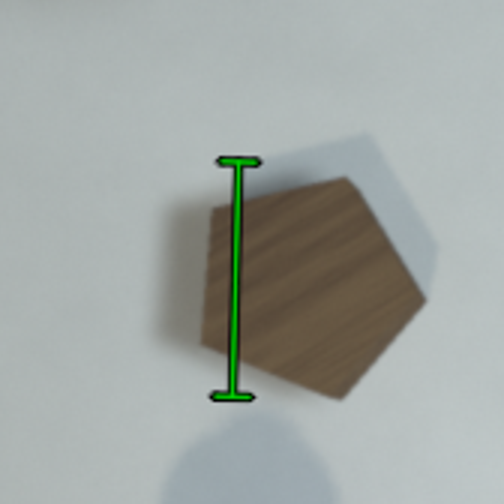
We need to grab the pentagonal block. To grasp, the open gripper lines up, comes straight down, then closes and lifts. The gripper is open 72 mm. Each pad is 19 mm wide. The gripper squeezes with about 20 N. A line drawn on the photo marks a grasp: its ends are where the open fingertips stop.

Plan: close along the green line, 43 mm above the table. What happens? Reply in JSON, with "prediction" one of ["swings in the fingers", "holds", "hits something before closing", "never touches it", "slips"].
{"prediction": "never touches it"}
